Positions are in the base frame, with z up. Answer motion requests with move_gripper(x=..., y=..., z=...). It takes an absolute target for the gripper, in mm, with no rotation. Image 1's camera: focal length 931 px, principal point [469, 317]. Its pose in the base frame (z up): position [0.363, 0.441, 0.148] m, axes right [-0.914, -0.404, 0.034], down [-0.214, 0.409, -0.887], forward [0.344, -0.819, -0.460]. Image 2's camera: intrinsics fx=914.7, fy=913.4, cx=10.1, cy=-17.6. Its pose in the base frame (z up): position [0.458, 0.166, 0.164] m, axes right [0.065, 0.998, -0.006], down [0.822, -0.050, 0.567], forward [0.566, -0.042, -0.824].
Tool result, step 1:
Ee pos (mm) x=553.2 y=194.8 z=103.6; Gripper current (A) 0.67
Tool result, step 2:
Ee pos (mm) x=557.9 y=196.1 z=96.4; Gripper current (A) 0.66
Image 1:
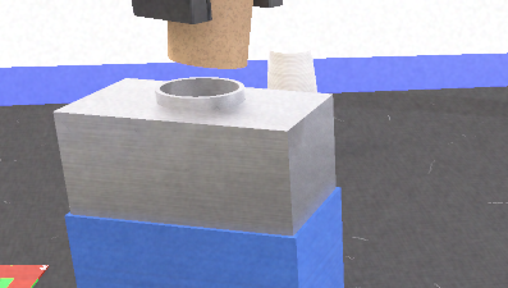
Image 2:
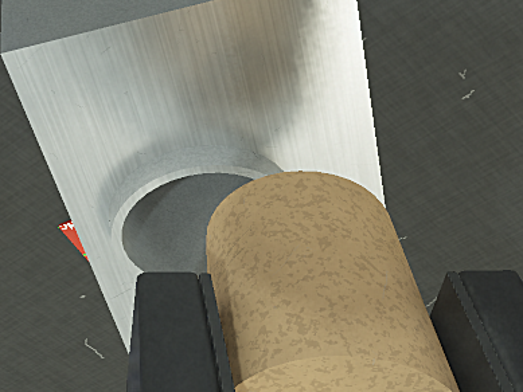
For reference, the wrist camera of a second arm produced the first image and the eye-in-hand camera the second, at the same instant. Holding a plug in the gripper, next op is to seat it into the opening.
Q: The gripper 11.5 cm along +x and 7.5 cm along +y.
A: move_gripper(x=672.9, y=271.1, z=96.4)

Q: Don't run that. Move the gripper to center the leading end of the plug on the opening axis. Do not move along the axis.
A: move_gripper(x=570.2, y=186.3, z=96.4)

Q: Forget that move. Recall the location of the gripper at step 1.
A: x=553.2 y=194.8 z=103.6
